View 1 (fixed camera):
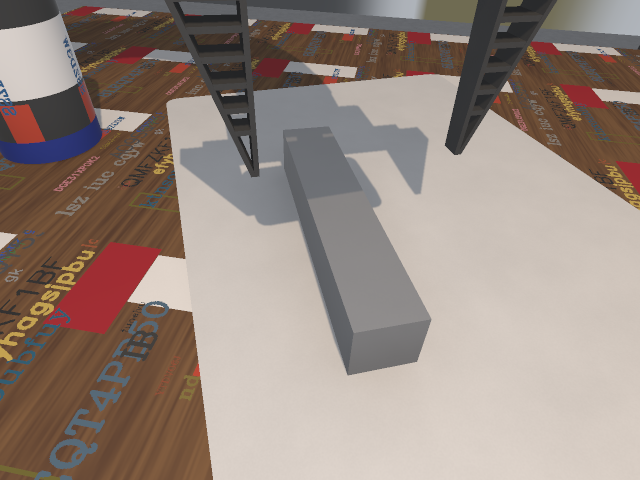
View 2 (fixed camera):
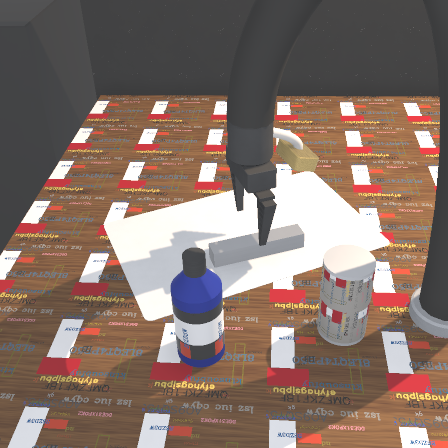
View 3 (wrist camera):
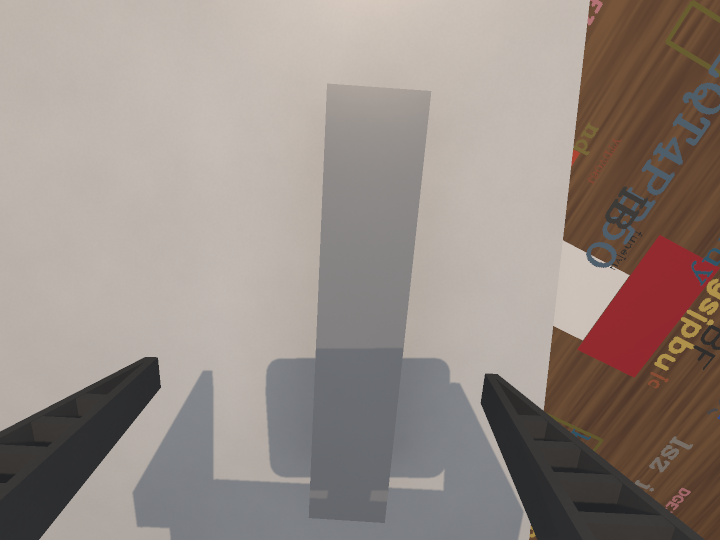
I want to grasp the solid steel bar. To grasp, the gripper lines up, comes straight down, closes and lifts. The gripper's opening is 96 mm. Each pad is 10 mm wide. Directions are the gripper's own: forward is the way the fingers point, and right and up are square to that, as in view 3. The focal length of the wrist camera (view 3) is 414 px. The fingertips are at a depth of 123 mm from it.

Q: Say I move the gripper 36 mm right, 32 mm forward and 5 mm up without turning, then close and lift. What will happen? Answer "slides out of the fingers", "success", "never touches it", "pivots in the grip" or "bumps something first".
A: success

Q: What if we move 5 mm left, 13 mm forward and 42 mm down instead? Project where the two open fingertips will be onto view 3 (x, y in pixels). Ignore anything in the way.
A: [173, 457] and [443, 471]

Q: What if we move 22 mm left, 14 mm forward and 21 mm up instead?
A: [104, 285] and [409, 300]

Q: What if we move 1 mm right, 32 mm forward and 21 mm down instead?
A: [205, 378] and [455, 390]
